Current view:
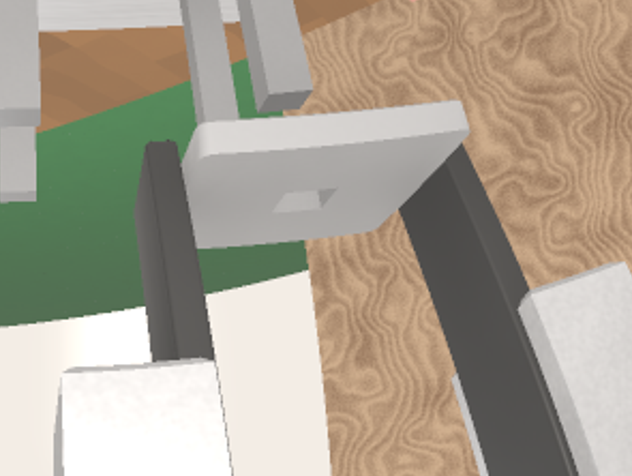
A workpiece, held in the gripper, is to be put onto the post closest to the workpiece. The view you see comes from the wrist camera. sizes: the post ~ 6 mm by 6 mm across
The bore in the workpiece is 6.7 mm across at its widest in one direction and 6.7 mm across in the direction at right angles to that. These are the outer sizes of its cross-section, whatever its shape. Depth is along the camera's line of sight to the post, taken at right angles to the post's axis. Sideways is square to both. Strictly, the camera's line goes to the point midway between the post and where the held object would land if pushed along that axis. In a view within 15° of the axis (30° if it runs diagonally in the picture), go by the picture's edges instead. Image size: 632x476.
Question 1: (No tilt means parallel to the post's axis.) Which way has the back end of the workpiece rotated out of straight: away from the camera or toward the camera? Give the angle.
Toward the camera, 5°

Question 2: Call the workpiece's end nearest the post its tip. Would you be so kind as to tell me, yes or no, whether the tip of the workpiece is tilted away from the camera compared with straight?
Yes
